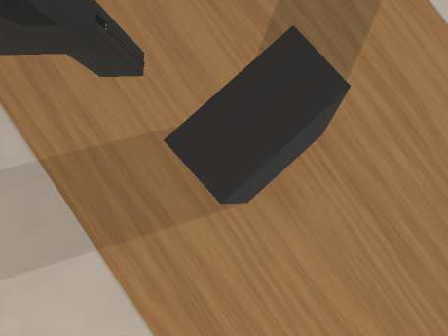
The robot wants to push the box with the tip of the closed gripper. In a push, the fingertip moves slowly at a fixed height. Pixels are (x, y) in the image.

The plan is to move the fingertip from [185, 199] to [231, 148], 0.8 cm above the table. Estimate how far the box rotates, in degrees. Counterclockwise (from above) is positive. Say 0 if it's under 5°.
-36
